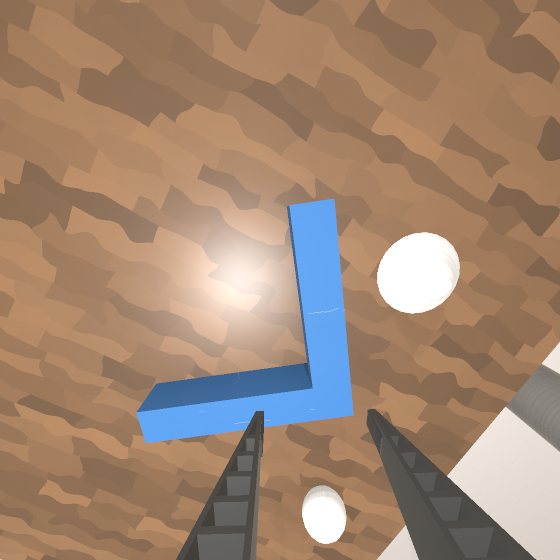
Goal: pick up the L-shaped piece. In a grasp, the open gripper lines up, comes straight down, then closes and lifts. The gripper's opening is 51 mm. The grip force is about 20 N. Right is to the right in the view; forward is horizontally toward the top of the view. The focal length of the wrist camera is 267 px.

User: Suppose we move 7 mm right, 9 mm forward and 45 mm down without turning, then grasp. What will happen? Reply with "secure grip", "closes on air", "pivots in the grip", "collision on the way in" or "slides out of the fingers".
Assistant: secure grip

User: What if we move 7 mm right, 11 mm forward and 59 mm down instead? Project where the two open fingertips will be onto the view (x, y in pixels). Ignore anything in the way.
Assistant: (276, 341) and (349, 340)

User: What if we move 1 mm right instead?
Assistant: (266, 418) and (369, 416)
